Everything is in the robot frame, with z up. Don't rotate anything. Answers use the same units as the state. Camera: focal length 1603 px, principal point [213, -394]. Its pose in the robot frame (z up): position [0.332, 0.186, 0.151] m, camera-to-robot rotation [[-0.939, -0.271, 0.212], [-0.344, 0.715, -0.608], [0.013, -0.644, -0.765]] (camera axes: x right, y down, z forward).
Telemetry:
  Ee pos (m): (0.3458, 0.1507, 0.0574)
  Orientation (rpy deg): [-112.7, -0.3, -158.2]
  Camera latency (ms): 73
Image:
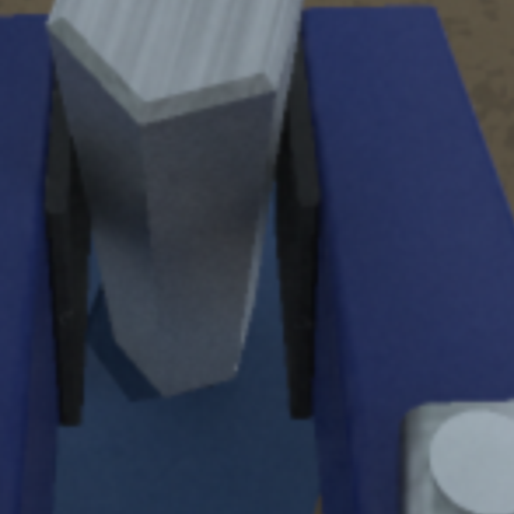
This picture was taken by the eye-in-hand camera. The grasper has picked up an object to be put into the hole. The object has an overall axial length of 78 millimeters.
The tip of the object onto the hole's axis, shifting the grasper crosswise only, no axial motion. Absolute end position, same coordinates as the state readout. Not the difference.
(0.3480, 0.1506, 0.0574)
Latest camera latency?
73 ms
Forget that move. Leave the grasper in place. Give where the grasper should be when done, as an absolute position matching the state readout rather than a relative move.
(0.3458, 0.1507, 0.0574)
